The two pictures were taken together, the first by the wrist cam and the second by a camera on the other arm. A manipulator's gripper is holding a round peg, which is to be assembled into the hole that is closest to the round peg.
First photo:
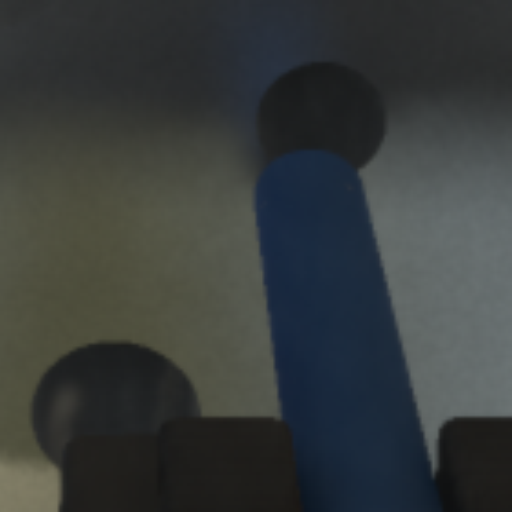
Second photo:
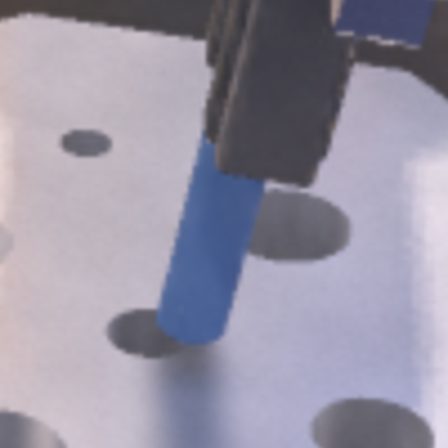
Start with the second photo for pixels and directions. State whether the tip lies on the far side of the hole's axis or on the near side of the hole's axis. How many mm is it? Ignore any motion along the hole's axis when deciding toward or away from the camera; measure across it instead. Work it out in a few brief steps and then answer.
The second photo: tip at (189, 328), hole at (147, 333)
The first photo: tip at (307, 190), hole at (321, 122)
Let g be the gap along the axis, d the offset away from the second photo's camera, and s the offset to the right in the second photo
s ≈ 5.3 mm
In the second photo it looks 1.1 mm out along the axis: 0.82 g + 0.57 d - 0.01 s = 1.1
In the first photo it looks -2.5 mm across the axis (right is positive): 0.96 d - 0.28 s = -2.5
Solving: g = 2.1 mm, d = -1.1 mm
Final answer: 1.1 mm to the near side

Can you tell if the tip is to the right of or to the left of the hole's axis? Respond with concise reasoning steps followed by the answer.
Tip at (189, 328), hole at (147, 333)
Gap along the axis ≈ 2.2 mm
Pushed straight in, it lands at (187, 341)
Its miss has a component of 40.9 px right
Scale that way ≈ 7.71 px/mm
Offset = 40.9 / 7.71 = 5.3 mm
Final answer: right

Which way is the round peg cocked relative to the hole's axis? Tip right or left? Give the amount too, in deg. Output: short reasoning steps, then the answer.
Tip at (189, 328)
20 mm back along its center line: (223, 199)
If it were straight, that would be at (204, 197)
The difference has a component of 19.0 px right
At about 8.08 px/mm, that's 19.0 / 8.08 = 2.4 mm
Its rear end leans asin(2.4 / 20) = 7° that way, so its tip points left
Final answer: 7 degrees left
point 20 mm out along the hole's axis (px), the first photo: (349, 231)
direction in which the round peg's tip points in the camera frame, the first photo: [0.05, -0.39, 0.92]
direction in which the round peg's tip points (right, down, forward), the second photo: [-0.12, 0.76, 0.63]
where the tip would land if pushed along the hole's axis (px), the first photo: (305, 179)
